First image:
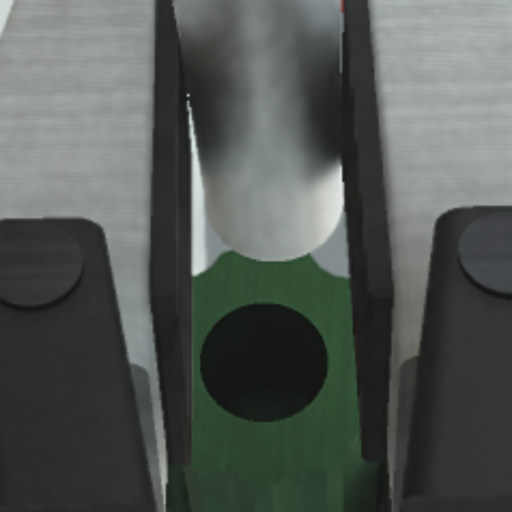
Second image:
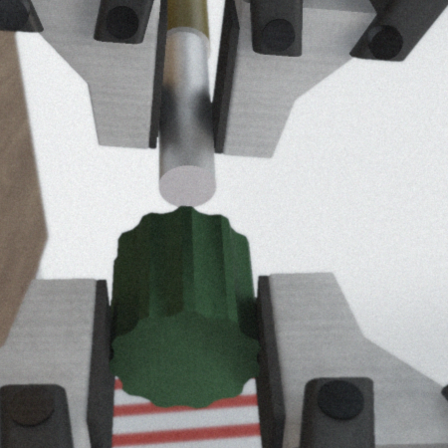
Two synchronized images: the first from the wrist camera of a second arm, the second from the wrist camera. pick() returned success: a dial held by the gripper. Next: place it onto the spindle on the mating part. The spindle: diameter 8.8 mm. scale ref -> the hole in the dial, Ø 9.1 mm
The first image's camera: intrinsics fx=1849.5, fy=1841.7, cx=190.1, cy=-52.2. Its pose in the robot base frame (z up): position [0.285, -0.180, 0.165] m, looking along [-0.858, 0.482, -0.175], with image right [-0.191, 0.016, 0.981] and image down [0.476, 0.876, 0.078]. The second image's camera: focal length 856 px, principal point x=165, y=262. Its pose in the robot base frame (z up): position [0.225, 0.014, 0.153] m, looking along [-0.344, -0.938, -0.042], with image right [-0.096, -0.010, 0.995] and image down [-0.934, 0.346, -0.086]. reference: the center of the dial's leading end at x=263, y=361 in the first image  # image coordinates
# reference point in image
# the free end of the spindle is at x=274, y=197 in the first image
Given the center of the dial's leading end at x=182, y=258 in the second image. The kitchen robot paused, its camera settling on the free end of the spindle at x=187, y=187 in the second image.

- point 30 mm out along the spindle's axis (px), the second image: x=192, y=351
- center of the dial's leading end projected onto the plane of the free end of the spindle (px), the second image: x=179, y=166
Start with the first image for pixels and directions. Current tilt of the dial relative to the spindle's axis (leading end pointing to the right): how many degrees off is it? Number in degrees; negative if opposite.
0.7
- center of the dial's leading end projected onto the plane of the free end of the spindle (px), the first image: x=251, y=258
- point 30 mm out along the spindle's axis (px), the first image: x=288, y=365
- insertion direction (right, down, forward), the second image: [-0.01, -0.75, 0.66]
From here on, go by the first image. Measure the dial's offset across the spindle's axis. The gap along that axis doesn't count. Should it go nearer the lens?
No
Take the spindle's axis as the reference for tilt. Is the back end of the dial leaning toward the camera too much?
Yes
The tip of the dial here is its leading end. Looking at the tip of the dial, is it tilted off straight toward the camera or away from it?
Away
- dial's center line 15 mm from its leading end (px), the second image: x=184, y=346
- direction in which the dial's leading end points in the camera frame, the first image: [-0.07, -0.60, -0.80]
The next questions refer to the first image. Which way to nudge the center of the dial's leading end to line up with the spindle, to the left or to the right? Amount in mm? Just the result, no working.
right, 2 mm
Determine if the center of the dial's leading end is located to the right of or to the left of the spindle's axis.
left
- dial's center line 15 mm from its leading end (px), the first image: x=270, y=443
